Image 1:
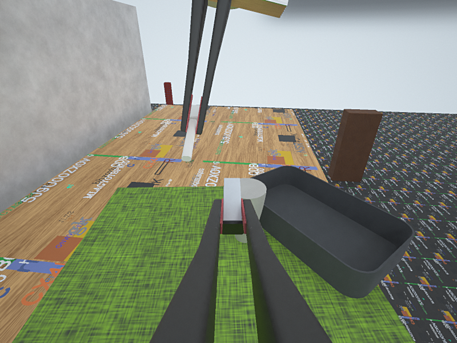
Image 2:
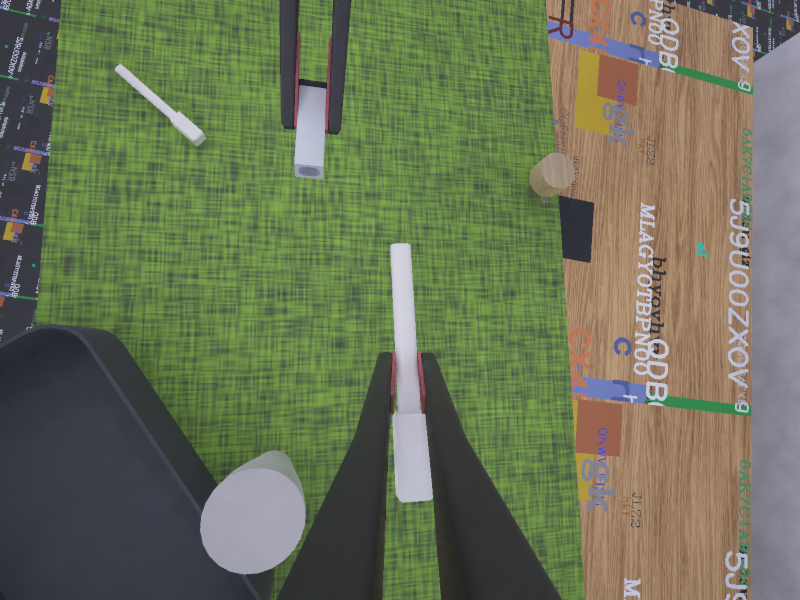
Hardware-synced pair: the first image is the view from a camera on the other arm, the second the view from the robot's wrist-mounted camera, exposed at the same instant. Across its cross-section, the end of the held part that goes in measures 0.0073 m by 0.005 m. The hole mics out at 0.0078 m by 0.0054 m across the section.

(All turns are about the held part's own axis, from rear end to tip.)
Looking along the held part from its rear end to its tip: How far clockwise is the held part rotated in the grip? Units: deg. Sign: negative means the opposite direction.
5.9

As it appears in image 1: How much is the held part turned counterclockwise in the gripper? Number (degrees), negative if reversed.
5.9

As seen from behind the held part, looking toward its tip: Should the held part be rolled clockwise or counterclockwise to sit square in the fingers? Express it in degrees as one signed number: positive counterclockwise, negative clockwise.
5.9
